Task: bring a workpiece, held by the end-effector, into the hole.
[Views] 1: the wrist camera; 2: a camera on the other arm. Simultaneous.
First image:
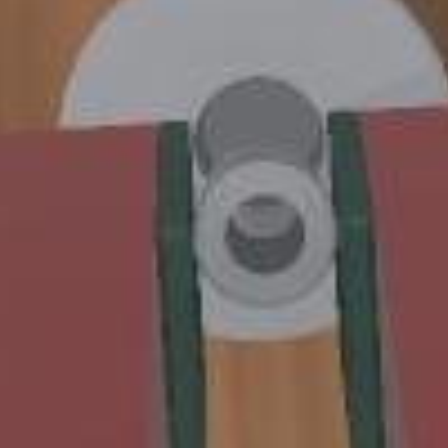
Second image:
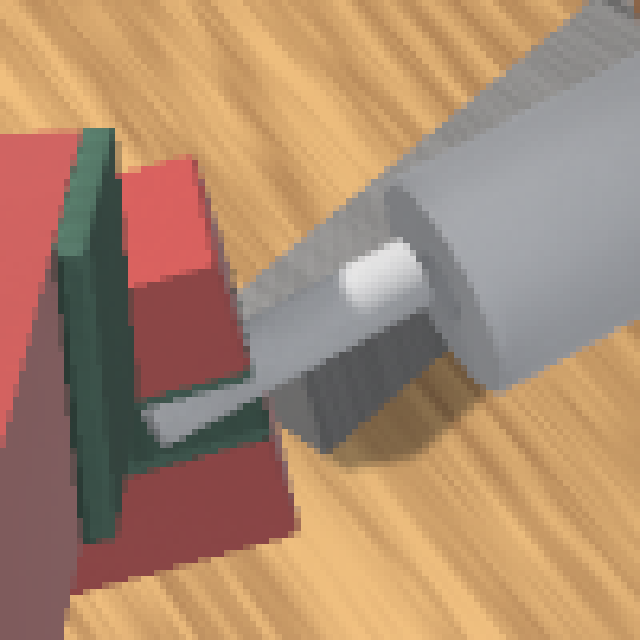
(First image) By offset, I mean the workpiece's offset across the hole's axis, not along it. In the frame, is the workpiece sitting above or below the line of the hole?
Below
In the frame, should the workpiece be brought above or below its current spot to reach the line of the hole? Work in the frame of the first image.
Above
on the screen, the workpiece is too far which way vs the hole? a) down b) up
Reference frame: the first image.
a
